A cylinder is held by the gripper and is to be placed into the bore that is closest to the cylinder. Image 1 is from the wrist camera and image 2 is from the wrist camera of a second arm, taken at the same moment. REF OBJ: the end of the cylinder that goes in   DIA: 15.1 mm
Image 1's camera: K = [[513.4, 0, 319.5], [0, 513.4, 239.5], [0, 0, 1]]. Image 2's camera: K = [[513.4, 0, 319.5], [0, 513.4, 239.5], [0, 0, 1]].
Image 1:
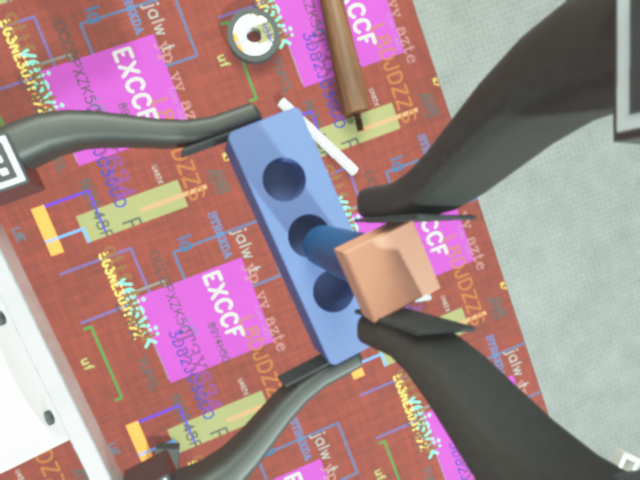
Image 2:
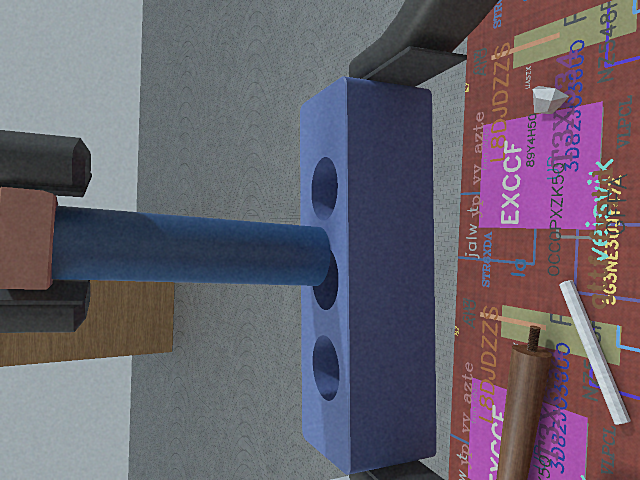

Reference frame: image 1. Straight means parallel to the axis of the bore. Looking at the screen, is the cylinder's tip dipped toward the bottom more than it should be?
No
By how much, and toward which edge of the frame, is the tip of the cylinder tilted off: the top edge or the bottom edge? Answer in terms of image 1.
4° toward the top edge
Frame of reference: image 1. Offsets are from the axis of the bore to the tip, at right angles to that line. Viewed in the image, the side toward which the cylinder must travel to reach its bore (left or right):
Left
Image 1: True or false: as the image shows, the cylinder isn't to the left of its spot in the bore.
True
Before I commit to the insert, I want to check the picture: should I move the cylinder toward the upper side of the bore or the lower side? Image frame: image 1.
Move it toward the upper side in the picture.
